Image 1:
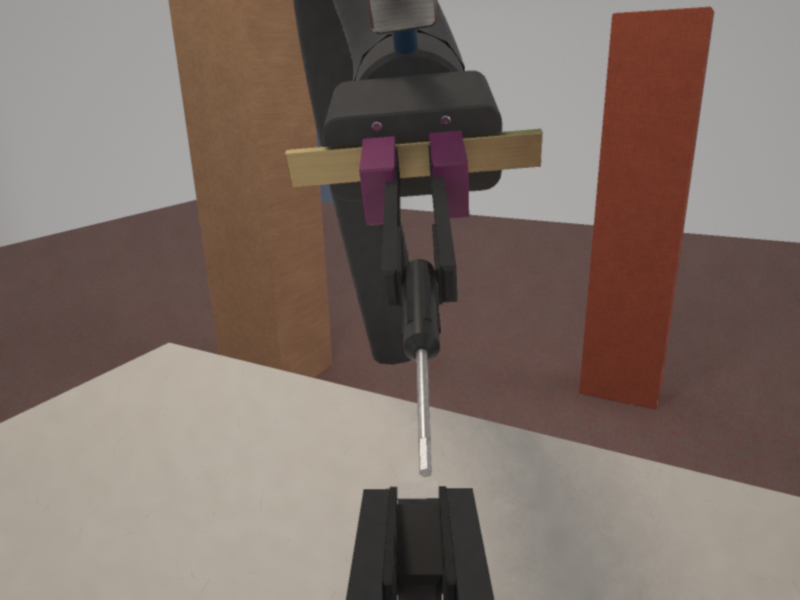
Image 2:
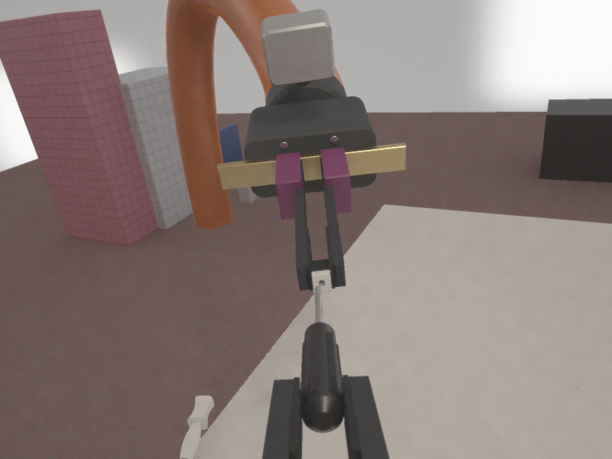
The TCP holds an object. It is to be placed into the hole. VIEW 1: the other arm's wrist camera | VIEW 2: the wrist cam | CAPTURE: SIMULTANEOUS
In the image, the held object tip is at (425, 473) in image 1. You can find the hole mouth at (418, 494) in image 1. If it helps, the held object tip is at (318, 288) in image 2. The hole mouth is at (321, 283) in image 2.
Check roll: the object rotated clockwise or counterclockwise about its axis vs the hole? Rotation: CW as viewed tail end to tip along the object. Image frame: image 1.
Counterclockwise
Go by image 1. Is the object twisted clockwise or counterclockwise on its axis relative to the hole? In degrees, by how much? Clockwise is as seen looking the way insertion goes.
13° counterclockwise
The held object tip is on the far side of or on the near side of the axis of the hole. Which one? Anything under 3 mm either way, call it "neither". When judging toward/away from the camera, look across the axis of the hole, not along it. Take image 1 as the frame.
neither
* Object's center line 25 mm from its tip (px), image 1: (423, 400)
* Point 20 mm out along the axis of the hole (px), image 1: (416, 430)
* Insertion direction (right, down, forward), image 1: [-0.01, 0.54, -0.84]
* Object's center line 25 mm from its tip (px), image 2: (318, 310)
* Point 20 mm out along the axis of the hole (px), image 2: (322, 299)
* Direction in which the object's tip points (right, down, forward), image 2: [0.01, -0.23, 0.97]
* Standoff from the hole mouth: 6 mm
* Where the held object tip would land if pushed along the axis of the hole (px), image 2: (318, 283)
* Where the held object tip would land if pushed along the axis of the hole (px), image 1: (426, 494)
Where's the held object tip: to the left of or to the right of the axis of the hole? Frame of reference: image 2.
Left
